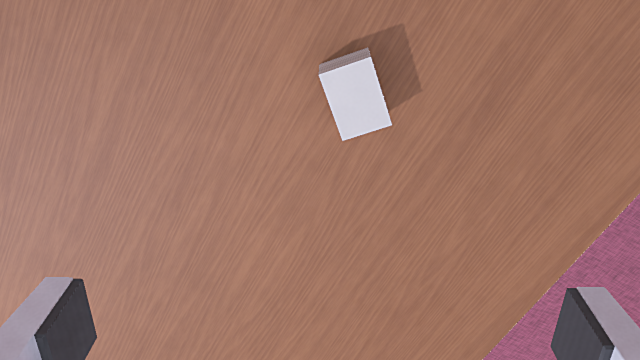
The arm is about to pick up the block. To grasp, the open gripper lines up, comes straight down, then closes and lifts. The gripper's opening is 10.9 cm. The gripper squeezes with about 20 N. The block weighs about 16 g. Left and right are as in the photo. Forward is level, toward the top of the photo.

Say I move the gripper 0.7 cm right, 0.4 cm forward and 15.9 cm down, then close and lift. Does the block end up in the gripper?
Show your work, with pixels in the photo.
Open fingertips: (232, 88) and (450, 91)
Their height above the table: 1.0 cm
Way in: clear.
The fingers overlap it by 0.9 cm from their tips.
Width at the pads: 3.1 cm
Once gripped, the pads press on it head-on.
Weight: about 16 g
Center of mass: (355, 94), 0.2 cm horizontally from the middle of where it's gripped
The pads can hold that.
Answer: Yes.

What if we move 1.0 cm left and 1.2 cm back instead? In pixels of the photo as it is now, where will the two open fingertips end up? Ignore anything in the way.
(60, 347) and (506, 356)

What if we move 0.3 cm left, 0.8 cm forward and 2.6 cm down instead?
(113, 221) and (514, 228)

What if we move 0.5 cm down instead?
(99, 293) and (549, 302)

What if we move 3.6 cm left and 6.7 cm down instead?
(67, 178) and (379, 183)

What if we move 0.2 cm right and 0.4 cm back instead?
(102, 319) and (562, 328)
